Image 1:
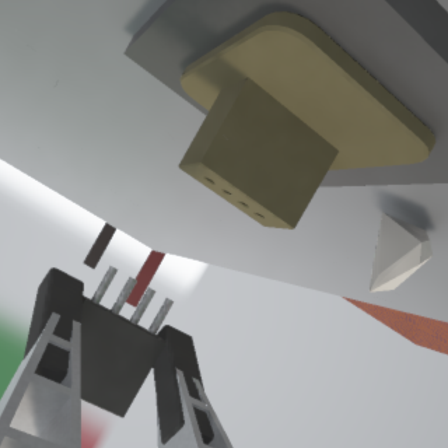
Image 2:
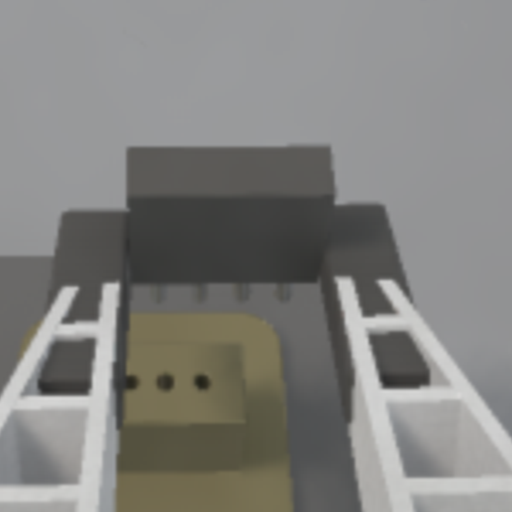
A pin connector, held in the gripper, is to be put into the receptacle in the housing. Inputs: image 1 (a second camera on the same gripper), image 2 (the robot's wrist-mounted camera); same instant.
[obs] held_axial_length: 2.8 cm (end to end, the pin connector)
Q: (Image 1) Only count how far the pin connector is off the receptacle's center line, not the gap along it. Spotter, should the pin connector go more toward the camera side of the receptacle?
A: No

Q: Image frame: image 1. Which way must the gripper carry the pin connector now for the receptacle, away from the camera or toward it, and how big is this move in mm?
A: Away from the camera, 3.8 mm.

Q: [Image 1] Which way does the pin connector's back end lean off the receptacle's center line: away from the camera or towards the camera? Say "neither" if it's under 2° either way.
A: neither

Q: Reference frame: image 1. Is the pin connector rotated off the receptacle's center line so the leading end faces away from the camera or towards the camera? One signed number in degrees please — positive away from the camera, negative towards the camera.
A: 0

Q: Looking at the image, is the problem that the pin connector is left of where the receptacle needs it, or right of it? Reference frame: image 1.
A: It's left of it.

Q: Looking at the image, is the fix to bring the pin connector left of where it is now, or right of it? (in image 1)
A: The fix is to bring it right.
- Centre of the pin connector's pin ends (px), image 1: (143, 283)
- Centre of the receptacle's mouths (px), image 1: (234, 198)
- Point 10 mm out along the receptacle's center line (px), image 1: (212, 237)
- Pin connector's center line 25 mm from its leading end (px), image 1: (87, 381)
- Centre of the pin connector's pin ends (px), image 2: (220, 295)
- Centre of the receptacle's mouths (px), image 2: (148, 382)
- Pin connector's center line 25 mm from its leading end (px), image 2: (229, 187)
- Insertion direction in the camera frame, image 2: [0.00, 0.59, 0.81]
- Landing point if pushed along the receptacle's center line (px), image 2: (214, 382)
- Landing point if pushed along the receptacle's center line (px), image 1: (203, 176)
